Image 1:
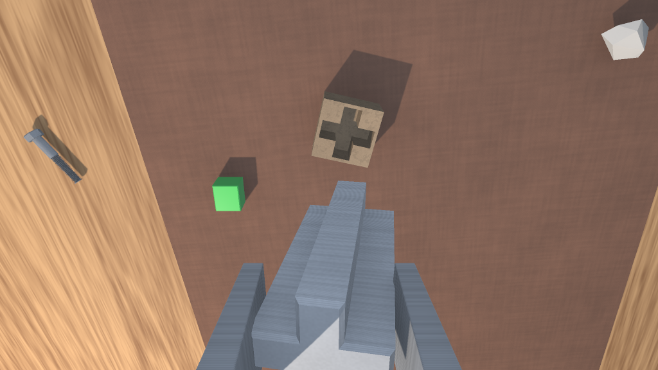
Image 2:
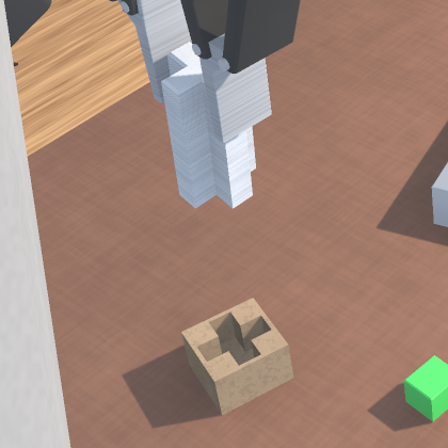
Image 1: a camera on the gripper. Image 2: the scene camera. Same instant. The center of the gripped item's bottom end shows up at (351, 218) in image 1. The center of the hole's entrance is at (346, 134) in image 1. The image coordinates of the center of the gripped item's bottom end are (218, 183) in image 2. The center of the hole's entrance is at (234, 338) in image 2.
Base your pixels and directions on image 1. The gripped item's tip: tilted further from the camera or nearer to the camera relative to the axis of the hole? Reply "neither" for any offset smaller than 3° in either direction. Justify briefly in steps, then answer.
Tip at (351, 218)
50 mm back along its center line: (331, 306)
If it were straight, that would be at (361, 315)
The difference has a component of 9.7 px nearer to the camera
At about 2.92 px/mm, that's 9.7 / 2.92 = 3.3 mm
Its rear end leans asin(3.3 / 50) = 4° that way, so its tip points further from the camera
=> further
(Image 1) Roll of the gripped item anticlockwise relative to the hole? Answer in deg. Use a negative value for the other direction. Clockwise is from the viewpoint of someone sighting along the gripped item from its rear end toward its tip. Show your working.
Across its tip, its midline runs from (313, 215) to (390, 221)
Matched to the hole, that would run from (314, 208) to (388, 229)
So it's rolled about 13° anticlockwise
=> 13
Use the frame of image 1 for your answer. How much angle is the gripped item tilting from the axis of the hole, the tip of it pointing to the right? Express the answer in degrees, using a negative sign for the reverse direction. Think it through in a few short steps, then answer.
Tip at (351, 218)
50 mm back along its center line: (331, 306)
If it were straight, that would be at (361, 315)
The difference has a component of 28.6 px to the left
At about 3.82 px/mm, that's 28.6 / 3.82 = 7.5 mm
Its rear end leans asin(7.5 / 50) = 9° that way, so its tip points to the right
=> 9
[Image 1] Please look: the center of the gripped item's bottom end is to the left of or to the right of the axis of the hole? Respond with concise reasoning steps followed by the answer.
Tip at (351, 218), hole at (346, 134)
Gap along the axis ≈ 91.2 mm
Pushed straight in, it lands at (343, 143)
Its miss has a component of 4.8 px to the left
Scale that way ≈ 1.63 px/mm
Offset = 4.8 / 1.63 = 2.9 mm
=> left
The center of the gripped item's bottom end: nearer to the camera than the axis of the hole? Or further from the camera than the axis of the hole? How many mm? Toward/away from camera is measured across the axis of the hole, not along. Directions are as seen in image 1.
further, 5.7 mm
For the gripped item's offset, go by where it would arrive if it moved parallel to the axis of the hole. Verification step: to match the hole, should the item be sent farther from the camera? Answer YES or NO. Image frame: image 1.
NO
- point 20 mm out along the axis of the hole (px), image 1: (348, 145)
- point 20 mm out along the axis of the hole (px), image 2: (228, 307)
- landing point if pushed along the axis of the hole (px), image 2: (247, 332)
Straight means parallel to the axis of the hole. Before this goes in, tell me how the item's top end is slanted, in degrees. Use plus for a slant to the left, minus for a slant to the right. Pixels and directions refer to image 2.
-2°
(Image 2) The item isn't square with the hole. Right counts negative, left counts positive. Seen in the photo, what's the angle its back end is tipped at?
-2°
